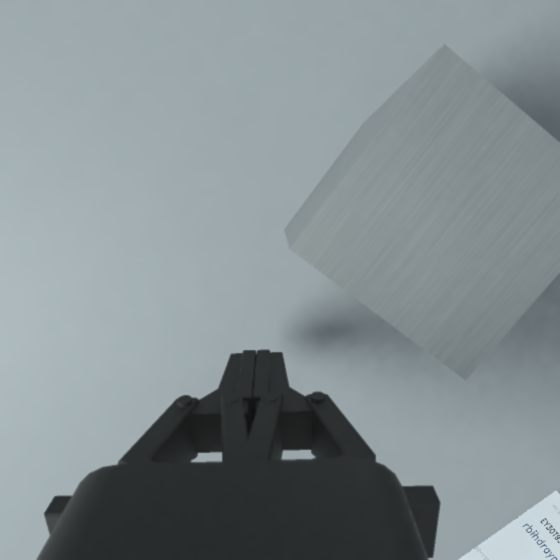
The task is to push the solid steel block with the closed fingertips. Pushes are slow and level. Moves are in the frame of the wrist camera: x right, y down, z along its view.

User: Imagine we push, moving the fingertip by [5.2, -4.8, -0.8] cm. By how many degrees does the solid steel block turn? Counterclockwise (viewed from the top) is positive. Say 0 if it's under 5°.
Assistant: 41
